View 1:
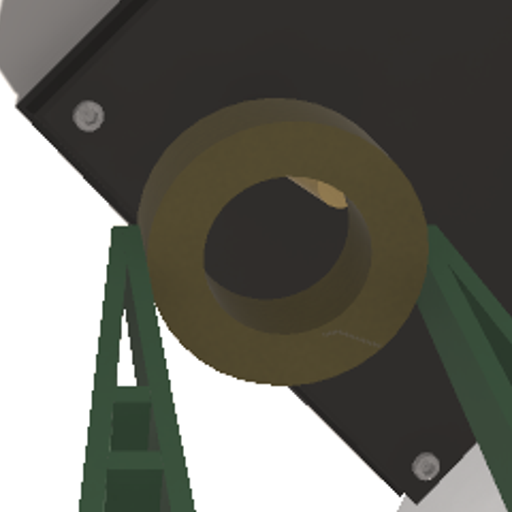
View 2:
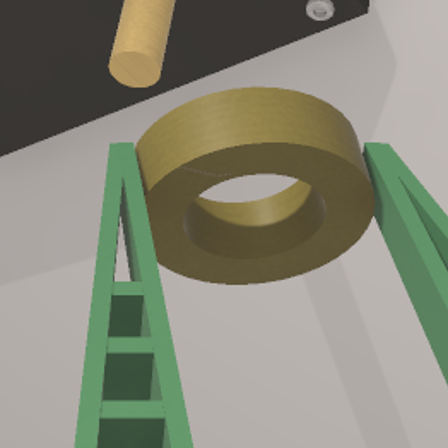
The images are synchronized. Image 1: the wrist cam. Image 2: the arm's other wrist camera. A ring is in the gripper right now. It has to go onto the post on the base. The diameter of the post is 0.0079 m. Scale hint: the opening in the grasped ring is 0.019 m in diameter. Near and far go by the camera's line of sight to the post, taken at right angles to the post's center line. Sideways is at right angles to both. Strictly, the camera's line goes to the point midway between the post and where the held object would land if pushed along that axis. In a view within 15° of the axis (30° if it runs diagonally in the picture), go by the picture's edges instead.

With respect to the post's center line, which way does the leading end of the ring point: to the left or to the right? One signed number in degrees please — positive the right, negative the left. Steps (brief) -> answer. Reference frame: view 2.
Leading end at (242,161)
10 mm back along its center line: (255,221)
If it were straight, that would be at (235,219)
The difference has a component of 19.5 px to the right
At about 7.68 px/mm, that's 19.5 / 7.68 = 2.5 mm
Its back end leans asin(2.5 / 10) = 14° that way, so its leading end points to the left
Final answer: -14
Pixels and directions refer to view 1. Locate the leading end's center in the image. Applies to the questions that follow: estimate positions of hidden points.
(269,225)
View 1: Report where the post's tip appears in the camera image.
(344,179)
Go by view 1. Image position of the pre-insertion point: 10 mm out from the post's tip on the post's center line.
(385,204)
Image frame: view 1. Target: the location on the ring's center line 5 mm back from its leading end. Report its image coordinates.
(278,241)
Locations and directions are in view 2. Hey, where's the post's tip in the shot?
(134,69)
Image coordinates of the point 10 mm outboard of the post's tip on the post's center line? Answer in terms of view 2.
(123,119)
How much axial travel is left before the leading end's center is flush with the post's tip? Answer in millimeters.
13.1 mm
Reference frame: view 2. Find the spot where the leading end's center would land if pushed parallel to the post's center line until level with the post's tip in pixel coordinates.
(251,92)
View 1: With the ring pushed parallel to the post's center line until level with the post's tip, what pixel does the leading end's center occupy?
(222,189)
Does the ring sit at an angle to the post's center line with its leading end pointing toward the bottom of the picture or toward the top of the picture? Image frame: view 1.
Up
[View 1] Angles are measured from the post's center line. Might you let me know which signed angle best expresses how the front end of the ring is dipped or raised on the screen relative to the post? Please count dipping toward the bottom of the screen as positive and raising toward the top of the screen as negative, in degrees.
-9°
